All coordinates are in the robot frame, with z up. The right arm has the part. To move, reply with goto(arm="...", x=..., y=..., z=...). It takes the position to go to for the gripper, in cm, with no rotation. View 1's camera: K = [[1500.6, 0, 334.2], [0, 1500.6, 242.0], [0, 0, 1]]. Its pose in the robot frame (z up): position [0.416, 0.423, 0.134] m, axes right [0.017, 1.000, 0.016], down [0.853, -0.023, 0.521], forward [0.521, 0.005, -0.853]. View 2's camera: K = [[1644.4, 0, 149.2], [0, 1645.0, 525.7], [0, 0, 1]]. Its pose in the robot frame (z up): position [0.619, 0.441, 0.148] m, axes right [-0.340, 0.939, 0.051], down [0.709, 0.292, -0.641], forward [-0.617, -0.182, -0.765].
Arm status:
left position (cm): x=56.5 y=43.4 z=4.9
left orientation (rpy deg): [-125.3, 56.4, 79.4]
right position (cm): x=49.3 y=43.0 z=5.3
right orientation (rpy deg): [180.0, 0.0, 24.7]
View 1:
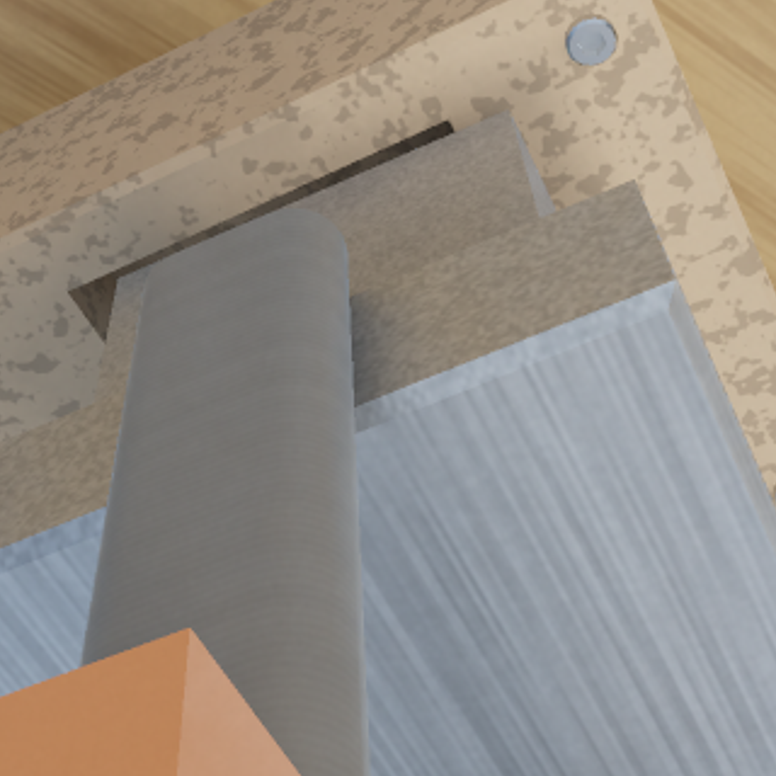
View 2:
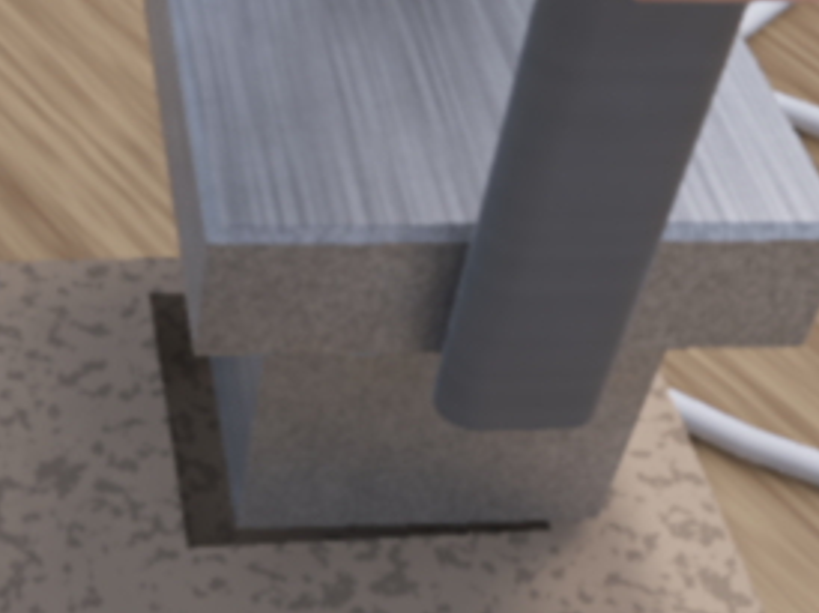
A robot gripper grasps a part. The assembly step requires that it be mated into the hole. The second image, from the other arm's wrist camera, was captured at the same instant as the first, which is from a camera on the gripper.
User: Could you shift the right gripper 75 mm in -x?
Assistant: goto(arm="right", x=41.8, y=43.0, z=5.3)
